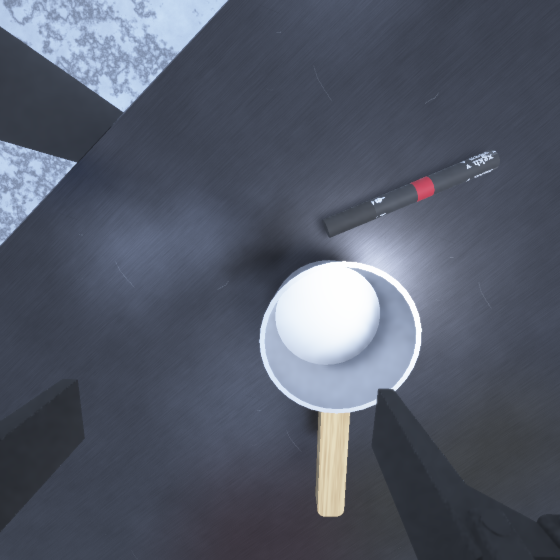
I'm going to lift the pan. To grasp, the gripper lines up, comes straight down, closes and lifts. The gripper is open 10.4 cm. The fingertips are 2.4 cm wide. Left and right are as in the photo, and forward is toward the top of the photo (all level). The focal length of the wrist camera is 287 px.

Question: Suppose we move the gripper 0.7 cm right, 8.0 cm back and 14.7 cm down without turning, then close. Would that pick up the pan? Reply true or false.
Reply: false
